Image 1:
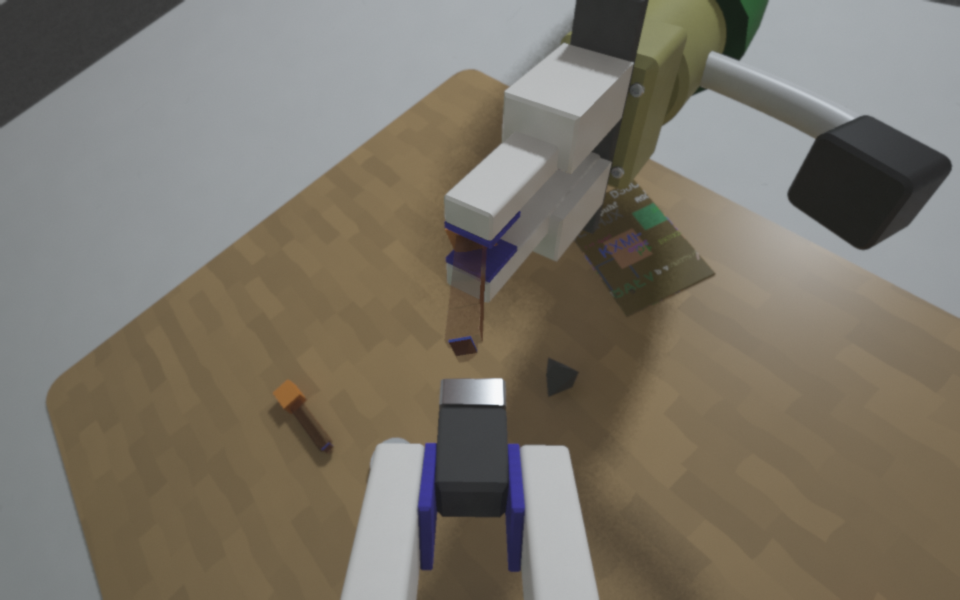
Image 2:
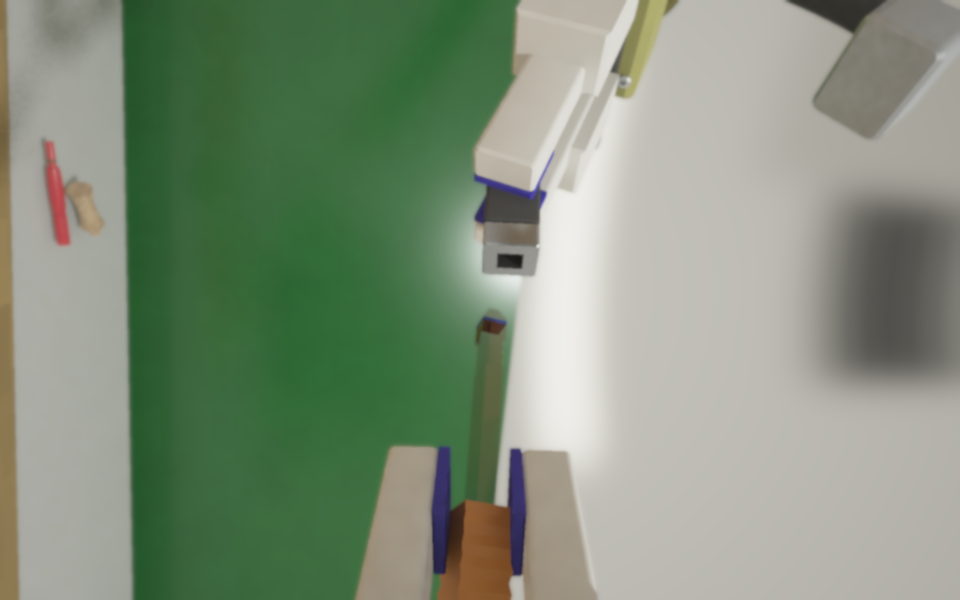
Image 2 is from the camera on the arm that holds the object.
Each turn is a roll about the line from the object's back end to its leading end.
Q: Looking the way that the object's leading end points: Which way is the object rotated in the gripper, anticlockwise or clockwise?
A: Clockwise
